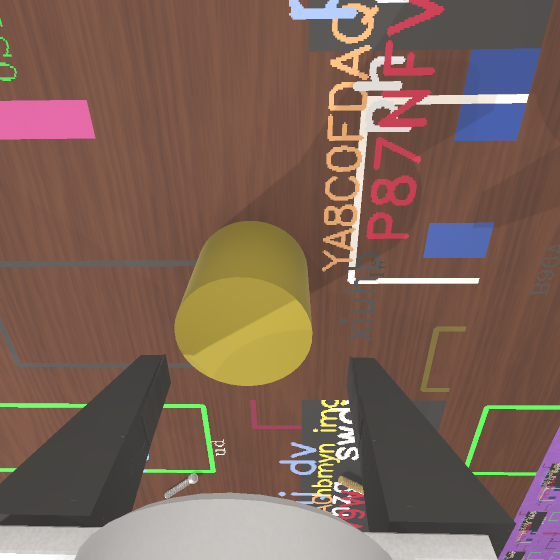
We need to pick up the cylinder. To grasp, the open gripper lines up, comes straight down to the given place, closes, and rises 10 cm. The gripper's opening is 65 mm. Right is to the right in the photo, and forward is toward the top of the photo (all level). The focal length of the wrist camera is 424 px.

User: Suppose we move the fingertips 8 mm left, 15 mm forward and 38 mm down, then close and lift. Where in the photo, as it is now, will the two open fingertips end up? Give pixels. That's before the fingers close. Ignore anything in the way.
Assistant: (167, 278) and (321, 279)

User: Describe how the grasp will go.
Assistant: It's held firmly, and lifts cleanly.

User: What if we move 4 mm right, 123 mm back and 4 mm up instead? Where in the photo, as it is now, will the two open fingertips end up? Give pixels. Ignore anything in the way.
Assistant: (206, 555) and (335, 557)

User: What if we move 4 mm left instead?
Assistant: (157, 368) and (336, 370)

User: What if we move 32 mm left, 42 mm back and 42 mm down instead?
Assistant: (136, 371) and (266, 373)

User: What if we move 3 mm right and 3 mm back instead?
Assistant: (177, 375) and (354, 377)

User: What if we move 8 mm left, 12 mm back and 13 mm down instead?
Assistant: (160, 367) and (321, 370)

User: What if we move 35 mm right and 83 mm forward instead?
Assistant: (260, 132) and (511, 134)

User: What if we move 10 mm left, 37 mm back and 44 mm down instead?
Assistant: (179, 361) and (309, 363)

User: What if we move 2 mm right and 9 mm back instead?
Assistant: (176, 386) and (349, 389)
